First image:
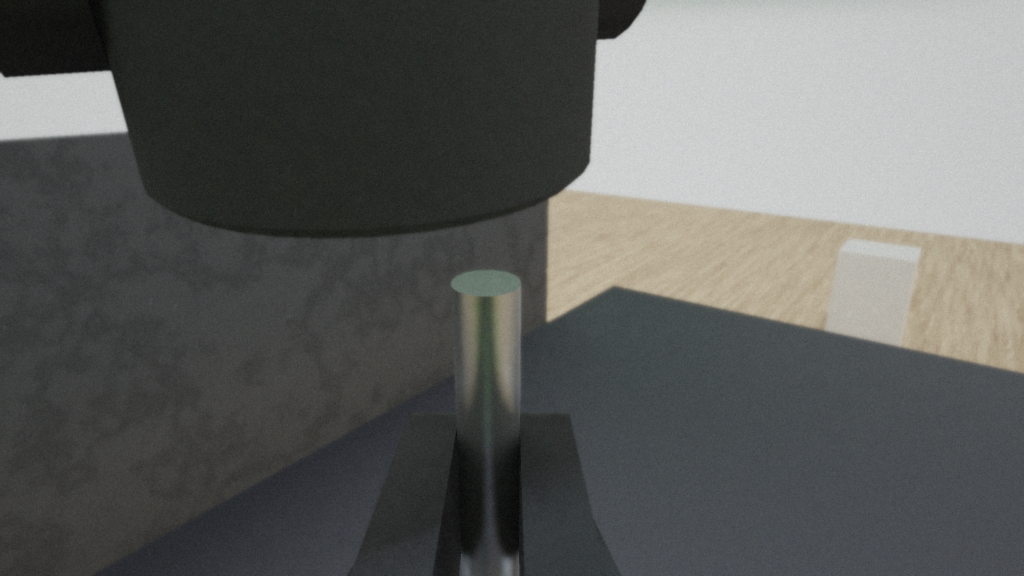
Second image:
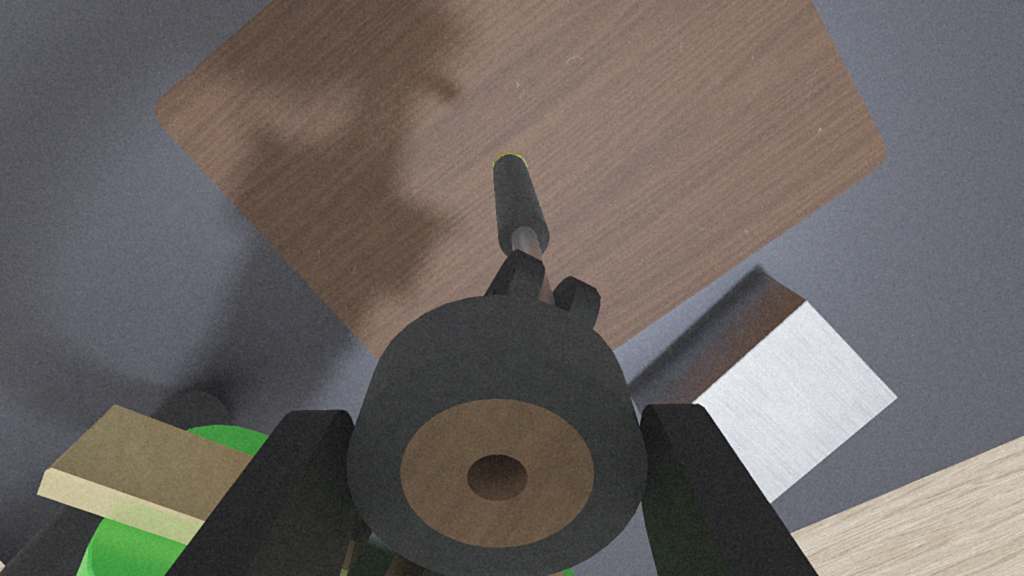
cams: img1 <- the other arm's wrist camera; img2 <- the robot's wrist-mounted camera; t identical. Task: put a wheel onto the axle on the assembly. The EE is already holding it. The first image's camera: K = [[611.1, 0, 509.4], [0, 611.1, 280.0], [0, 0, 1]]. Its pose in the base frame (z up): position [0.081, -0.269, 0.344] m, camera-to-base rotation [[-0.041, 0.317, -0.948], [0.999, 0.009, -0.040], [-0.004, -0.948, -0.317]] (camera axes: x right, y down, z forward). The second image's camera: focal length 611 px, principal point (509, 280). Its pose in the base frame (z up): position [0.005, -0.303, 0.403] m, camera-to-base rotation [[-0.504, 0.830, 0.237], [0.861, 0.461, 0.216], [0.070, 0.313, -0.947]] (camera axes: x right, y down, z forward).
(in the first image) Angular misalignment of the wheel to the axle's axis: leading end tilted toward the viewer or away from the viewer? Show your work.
Leading end at (381, 163)
10 mm back along its center line: (366, 17)
If it were straight, that would be at (369, 17)
The difference has a component of 0.9 px toward the viewer
At about 1.34 px/mm, that's 0.9 / 1.34 = 0.7 mm
Its rear end leans asin(0.7 / 10) = 4° that way, so its leading end points away from the viewer
Answer: Away

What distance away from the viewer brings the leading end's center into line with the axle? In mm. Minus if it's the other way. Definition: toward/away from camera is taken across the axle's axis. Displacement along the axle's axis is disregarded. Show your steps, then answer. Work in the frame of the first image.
The first image: leading end at (381, 163), axle at (486, 282)
The second image: leading end at (498, 406), axle at (552, 373)
Let g be the gap along the axis, d the offset away from the first image's camera, and s the offset to the right in the first image
s ≈ -7.8 mm
In the first image it looks 9.0 mm out along the axis: 0.92 g + 0.38 d + 0.03 s = 9.0
In the second image it looks 2.6 mm out along the axis: 0.52 g - 0.72 d + 0.47 s = 2.6
Solving: g = 10.5 mm, d = -1.1 mm
Answer: 1.1
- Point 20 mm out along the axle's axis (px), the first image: (481, 25)
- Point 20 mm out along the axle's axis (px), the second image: (572, 467)
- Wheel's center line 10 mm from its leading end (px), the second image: (497, 463)
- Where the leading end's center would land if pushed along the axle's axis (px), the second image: (496, 363)
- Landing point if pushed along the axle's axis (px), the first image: (391, 292)
